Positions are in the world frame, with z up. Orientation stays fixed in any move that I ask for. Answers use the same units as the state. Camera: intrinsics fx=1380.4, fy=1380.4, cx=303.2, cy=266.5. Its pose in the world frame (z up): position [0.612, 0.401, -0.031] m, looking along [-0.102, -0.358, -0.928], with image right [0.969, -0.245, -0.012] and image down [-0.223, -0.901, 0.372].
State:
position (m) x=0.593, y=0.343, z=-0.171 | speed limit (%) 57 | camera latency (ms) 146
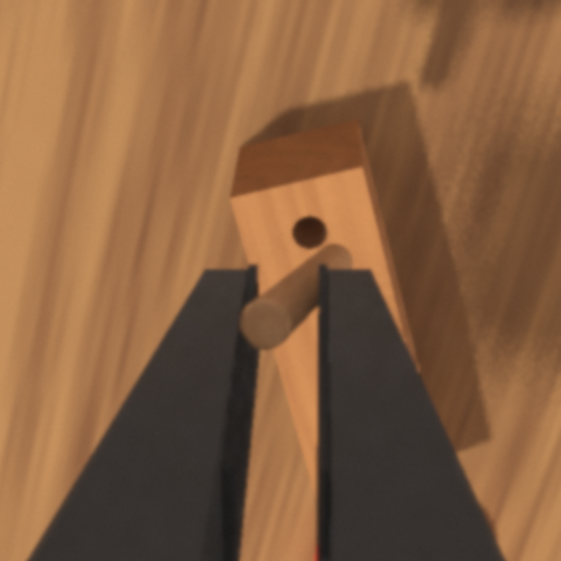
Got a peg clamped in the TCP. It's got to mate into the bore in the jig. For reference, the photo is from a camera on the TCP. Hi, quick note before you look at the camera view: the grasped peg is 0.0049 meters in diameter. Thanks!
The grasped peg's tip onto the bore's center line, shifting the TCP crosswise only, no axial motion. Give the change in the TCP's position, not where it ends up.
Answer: x=-0.005, y=-0.004, z=0.000
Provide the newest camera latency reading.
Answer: 146 ms
